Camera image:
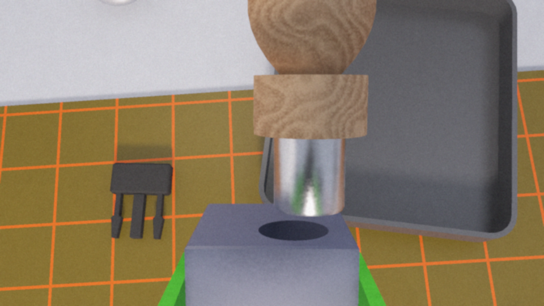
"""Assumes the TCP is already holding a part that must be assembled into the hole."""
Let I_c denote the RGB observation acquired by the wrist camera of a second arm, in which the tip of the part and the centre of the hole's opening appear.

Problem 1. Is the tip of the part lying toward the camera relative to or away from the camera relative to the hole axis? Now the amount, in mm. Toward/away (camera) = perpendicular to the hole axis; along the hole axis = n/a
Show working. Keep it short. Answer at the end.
Tip at (309, 207), hole at (293, 229)
Gap along the axis ≈ 5.8 mm
Pushed straight in, it lands at (308, 230)
Its miss has a component of 0.9 px toward the camera
Scale that way ≈ 1.18 px/mm
Offset = 0.9 / 1.18 = 0.8 mm
Answer: Toward, 0.8 mm
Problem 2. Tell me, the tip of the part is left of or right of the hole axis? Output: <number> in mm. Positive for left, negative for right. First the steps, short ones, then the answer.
Tip at (309, 207), hole at (293, 229)
Gap along the axis ≈ 5.8 mm
Pushed straight in, it lands at (308, 230)
Its miss has a component of 15.4 px right
Scale that way ≈ 4.07 px/mm
Offset = 15.4 / 4.07 = 3.8 mm
Answer: -3.8
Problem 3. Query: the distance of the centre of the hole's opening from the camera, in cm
12.6 cm
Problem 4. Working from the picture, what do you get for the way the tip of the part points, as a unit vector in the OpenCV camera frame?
[0.00, 0.99, 0.14]
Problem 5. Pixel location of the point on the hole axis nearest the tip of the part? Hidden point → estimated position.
(293, 206)
